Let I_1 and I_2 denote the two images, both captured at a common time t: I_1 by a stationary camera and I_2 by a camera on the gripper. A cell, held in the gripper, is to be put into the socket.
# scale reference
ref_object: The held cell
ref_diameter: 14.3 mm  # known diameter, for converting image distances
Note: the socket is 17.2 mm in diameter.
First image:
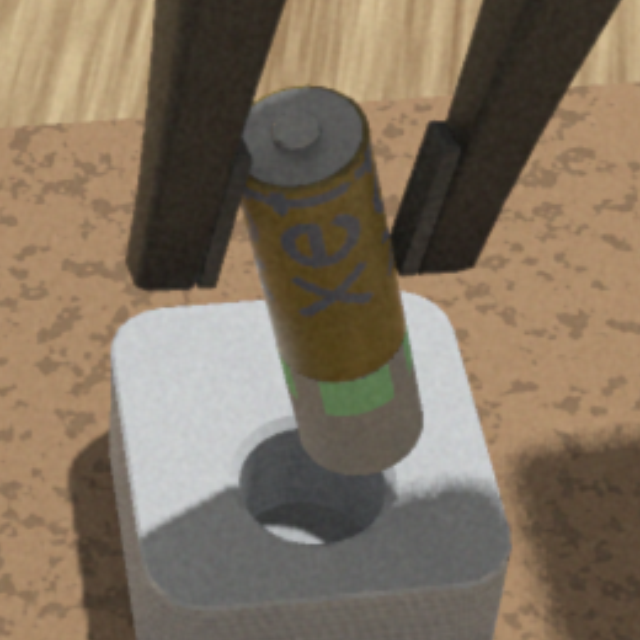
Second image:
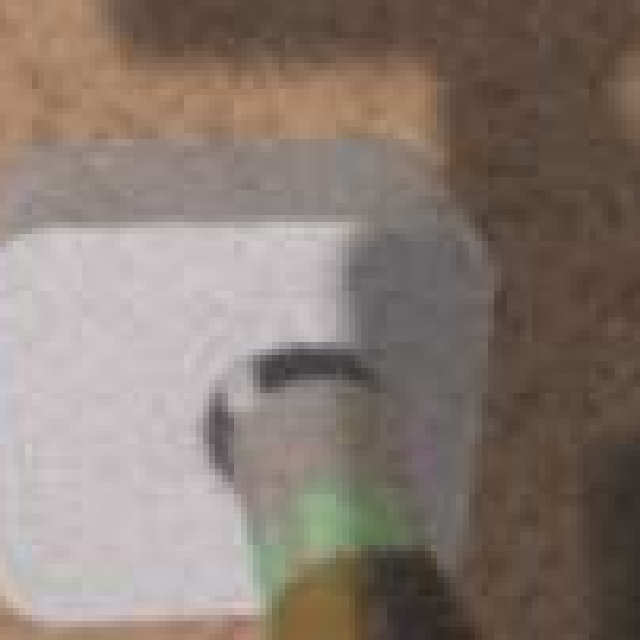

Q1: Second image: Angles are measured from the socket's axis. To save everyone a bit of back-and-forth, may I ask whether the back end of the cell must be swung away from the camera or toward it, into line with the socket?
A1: Toward
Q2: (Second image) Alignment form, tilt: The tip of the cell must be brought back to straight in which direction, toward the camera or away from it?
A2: The tip must be brought back 13° away from the camera.
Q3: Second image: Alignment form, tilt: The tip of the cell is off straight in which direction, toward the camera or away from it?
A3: The tip is off straight by 13° toward the camera.
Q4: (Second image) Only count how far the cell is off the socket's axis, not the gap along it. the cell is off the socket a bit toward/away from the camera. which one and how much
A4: toward, 5.1 mm
